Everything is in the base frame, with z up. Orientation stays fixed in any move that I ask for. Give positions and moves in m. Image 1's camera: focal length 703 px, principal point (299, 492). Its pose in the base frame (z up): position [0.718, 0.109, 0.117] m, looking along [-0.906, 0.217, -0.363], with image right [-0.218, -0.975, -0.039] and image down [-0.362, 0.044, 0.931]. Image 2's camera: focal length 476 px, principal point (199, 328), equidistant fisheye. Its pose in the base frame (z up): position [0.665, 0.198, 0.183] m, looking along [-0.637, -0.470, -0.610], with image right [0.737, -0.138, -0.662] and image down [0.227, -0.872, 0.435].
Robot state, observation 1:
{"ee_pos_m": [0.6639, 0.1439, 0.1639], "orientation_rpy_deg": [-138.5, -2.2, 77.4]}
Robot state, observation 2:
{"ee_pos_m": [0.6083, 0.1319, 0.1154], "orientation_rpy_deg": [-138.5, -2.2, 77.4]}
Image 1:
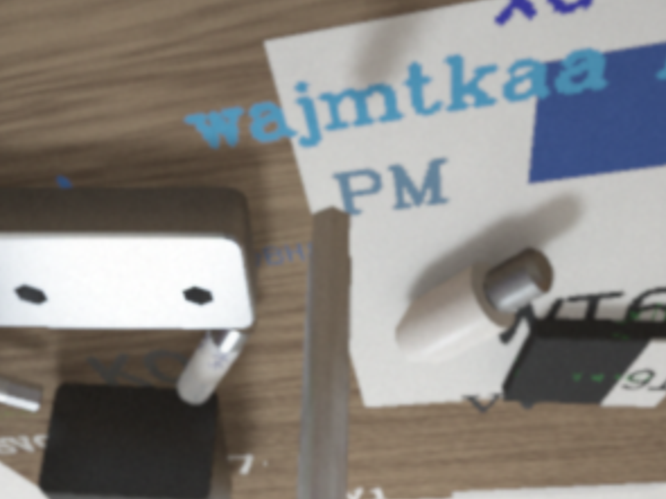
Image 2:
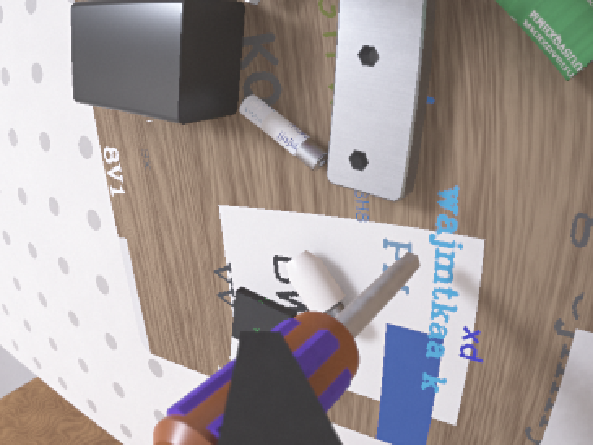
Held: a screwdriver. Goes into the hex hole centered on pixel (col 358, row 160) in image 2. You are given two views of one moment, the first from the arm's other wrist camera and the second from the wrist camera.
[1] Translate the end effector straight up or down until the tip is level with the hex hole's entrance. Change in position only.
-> [0.0000, 0.0000, -0.0036]

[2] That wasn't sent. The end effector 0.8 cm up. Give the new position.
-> [0.6083, 0.1319, 0.1234]

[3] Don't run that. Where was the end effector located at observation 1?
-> [0.6639, 0.1439, 0.1639]
